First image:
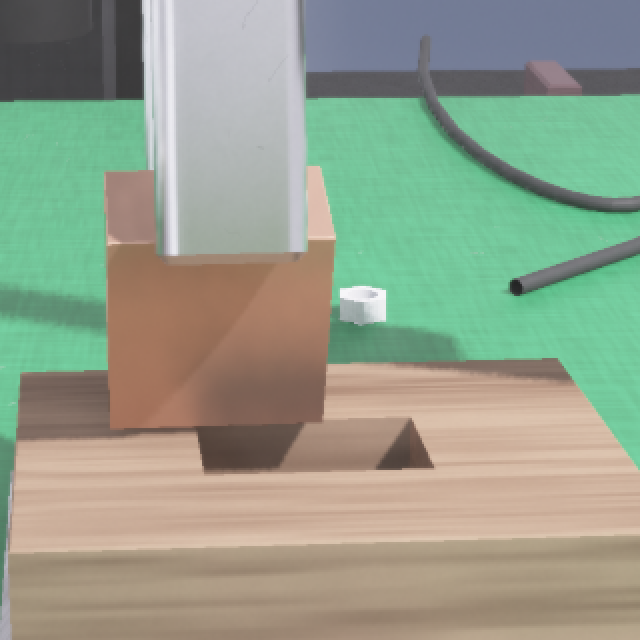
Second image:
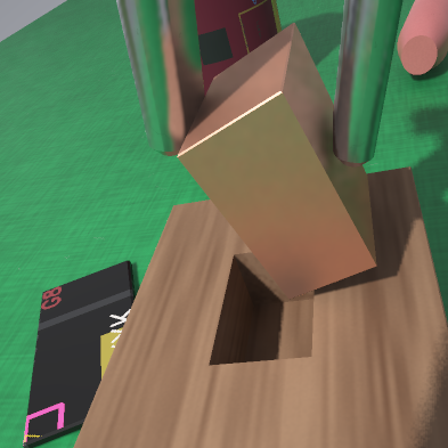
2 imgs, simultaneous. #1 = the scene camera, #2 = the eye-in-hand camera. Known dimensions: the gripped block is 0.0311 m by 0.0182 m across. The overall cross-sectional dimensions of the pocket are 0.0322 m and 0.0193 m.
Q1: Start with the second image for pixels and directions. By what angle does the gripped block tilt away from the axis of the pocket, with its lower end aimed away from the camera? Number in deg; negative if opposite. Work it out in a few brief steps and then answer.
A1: If it were straight, the gripped block would be seen about 54° from end-on
It's seen about 58° from end-on
Its back end leans 58 - 54 = 4° away from the camera, so its lower end points toward the camera
=> -4
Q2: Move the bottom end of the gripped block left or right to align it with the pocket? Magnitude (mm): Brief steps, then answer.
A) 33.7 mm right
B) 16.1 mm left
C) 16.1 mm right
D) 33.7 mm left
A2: Lower end at (331, 234), pocket at (267, 298)
Gap along the axis ≈ 3.9 mm
Pushed straight in, it lands at (333, 249)
Its miss has a component of 76.5 px right
Scale that way ≈ 4.75 px/mm
Offset = 76.5 / 4.75 = 16.1 mm
=> B
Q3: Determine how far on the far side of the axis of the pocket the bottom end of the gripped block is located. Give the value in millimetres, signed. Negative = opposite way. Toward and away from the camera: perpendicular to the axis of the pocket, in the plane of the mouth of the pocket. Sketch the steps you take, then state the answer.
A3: The second image: lower end at (331, 234), pocket at (267, 298)
The first image: lower end at (212, 387), pocket at (311, 444)
Let g be the gap along the axis, d the offset away from the second image's camera, and s the offset to the right in the second image
s ≈ 16.1 mm
In the second image it looks 8.4 mm out along the axis: 0.75 g + 0.66 d - 0.08 s = 8.4
In the first image it looks -14.9 mm across the axis (right is positive): -0.95 d - 0.33 s = -14.9
Solving: g = 4.0 mm, d = 10.1 mm
=> 10.1
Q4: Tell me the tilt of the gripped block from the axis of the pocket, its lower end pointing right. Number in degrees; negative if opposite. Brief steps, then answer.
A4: Lower end at (331, 234)
30 mm back along its center line: (251, 101)
If it were straight, that would be at (305, 79)
The difference has a component of 56.9 px left
At about 6.18 px/mm, that's 56.9 / 6.18 = 9.2 mm
Its back end leans asin(9.2 / 30) = 18° that way, so its lower end points right
=> 18
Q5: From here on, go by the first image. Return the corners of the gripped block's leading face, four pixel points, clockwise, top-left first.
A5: (107, 352), (308, 347), (322, 423), (110, 430)
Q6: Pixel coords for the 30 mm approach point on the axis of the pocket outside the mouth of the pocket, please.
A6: (314, 244)
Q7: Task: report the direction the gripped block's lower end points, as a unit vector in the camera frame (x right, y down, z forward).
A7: [0.00, 0.81, 0.59]
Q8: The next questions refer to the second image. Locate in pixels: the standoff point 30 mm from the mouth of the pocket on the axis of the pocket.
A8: (218, 159)
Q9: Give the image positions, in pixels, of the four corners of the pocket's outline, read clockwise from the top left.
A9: (233, 254), (315, 243), (311, 356), (208, 365)
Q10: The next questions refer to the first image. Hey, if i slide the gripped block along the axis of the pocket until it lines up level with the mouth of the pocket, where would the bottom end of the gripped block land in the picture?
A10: (212, 412)
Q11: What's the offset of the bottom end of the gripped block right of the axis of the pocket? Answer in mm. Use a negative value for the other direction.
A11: -14.5
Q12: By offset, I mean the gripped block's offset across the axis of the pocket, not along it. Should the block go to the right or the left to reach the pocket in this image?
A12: The right
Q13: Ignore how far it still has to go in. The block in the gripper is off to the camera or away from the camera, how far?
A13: Away from the camera, 12.3 mm.
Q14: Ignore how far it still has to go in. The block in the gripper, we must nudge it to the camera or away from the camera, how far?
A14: To the camera, 12.3 mm.
